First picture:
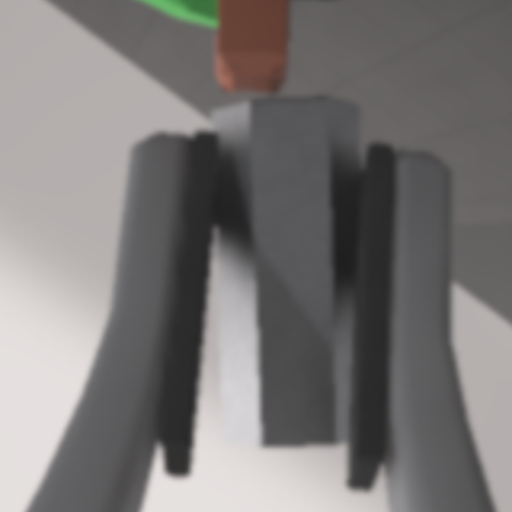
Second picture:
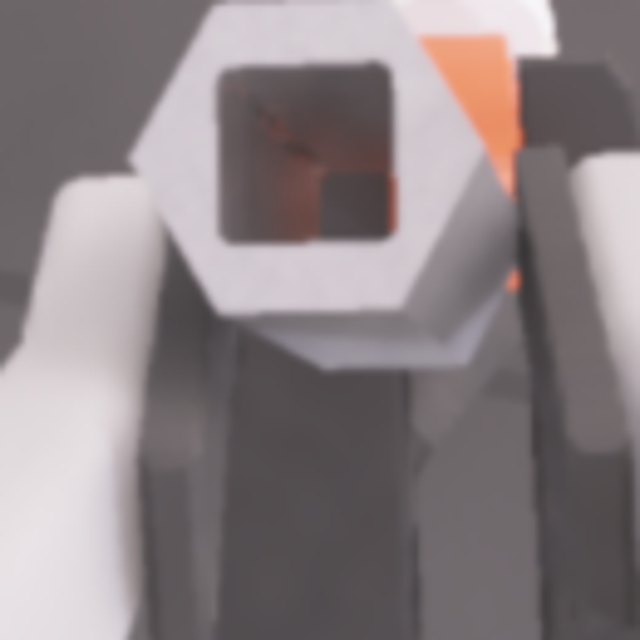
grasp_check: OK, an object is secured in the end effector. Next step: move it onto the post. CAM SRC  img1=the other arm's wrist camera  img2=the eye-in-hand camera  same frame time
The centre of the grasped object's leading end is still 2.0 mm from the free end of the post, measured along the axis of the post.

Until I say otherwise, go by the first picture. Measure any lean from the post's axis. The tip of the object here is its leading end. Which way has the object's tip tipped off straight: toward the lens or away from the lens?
Toward the lens, by 17°.
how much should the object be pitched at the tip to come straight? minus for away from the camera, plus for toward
-17°
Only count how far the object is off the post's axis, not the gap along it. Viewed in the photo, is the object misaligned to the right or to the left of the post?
Right
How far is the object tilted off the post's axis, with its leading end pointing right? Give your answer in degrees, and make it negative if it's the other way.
-4
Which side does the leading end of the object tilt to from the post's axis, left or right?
Left
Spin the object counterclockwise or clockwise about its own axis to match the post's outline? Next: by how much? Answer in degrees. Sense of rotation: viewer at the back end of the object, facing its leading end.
0°
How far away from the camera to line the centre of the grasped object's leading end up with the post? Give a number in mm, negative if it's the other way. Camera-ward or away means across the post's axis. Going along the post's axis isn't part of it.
0.1
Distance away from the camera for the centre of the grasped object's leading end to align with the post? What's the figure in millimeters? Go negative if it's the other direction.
0.1
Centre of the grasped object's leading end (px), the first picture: (285, 104)
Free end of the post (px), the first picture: (251, 83)
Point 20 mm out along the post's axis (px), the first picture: (244, 299)
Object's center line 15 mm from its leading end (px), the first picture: (290, 273)
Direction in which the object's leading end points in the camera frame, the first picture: [-0.03, -0.99, -0.10]
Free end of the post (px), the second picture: (458, 230)
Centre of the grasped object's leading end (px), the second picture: (392, 242)
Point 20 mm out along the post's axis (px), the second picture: (456, 321)
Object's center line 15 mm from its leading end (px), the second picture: (354, 203)
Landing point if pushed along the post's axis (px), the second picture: (393, 235)
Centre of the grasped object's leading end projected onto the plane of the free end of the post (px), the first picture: (285, 84)
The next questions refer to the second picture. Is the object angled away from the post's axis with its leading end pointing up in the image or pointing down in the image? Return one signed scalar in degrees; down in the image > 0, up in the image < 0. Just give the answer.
17
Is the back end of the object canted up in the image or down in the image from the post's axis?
Up
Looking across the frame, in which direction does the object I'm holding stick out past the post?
To the left.
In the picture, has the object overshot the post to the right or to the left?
It has overshot to the left.
